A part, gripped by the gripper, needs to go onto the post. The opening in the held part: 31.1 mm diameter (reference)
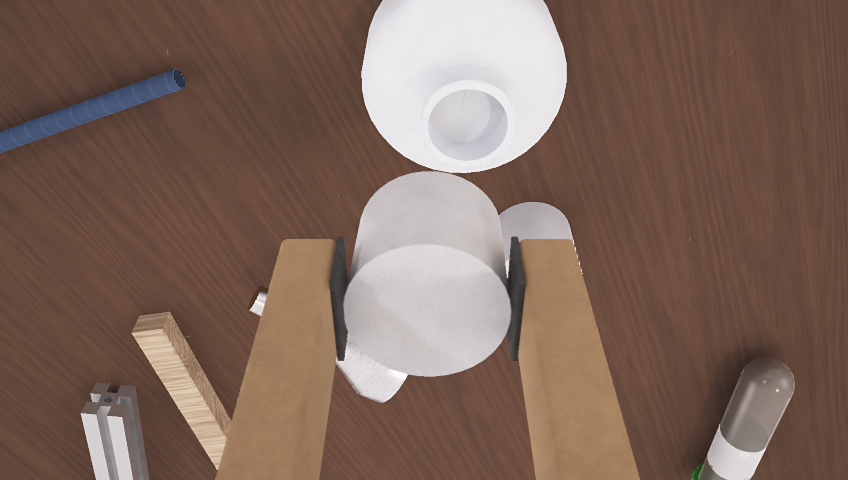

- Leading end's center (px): (430,234)
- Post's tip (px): (467,126)
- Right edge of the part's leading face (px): (501,231)
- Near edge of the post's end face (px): (466,82)
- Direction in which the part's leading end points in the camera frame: [0.03, -0.54, 0.84]
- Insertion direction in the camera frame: [0.00, -0.61, 0.79]
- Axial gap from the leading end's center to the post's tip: 51.7 mm
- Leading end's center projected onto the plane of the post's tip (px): (429,132)

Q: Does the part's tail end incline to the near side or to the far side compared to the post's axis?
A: Near side

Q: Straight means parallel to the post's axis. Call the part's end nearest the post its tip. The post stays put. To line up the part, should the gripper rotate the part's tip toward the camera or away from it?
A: Rotate the tip 5° toward the camera.

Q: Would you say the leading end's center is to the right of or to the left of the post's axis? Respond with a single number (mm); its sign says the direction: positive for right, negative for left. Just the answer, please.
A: -11.7

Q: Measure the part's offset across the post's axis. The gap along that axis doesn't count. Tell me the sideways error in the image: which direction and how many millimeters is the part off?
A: Left, 11.7 mm

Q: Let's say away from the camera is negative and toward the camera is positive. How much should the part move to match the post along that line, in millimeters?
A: +1.3 mm

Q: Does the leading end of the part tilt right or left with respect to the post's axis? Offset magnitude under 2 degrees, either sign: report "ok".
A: ok
